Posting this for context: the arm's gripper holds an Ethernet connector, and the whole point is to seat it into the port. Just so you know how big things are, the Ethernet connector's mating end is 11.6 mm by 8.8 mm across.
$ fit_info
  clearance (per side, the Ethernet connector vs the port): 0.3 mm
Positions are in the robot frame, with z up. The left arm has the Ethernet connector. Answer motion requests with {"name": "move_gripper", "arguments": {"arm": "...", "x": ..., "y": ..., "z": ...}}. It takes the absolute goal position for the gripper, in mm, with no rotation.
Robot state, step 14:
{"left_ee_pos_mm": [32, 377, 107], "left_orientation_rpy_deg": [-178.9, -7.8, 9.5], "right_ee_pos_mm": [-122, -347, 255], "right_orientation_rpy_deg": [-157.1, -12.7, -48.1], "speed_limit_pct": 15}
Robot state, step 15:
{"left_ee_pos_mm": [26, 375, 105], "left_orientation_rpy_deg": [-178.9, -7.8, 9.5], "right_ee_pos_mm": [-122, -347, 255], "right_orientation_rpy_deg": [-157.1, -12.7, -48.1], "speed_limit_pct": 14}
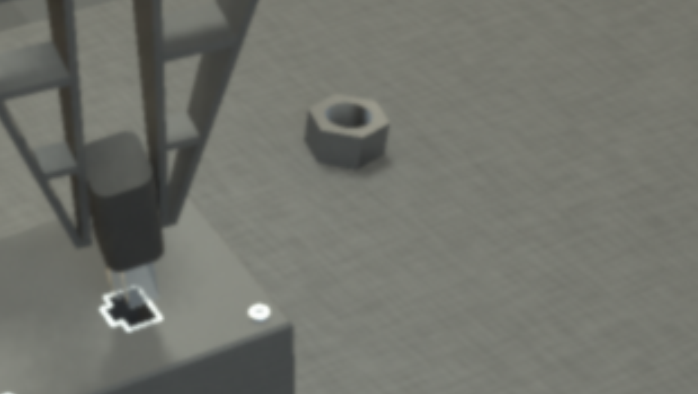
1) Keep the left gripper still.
{"name": "move_gripper", "arguments": {"arm": "left", "x": 26, "y": 375, "z": 105}}
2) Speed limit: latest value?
14%
